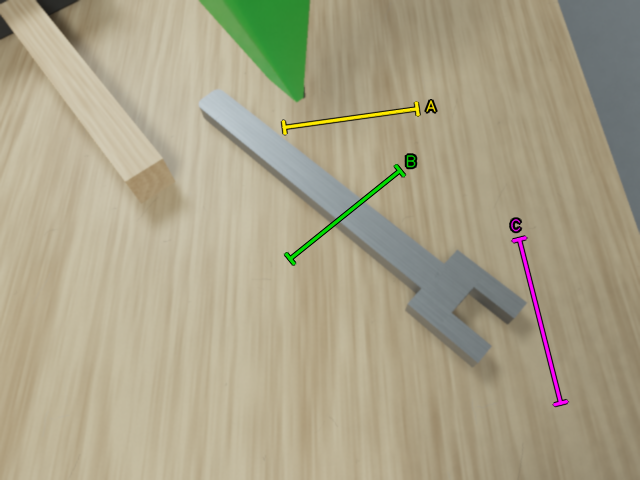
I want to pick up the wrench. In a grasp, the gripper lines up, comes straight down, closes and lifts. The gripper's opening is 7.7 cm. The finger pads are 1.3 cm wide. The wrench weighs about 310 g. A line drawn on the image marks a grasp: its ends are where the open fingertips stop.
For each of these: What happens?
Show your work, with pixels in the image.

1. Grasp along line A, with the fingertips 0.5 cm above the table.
Open fingertips: (284, 127) and (417, 108)
Way in: a finger hits the wrench at (276, 132).
Answer: A finger hits the wrench on the way in.
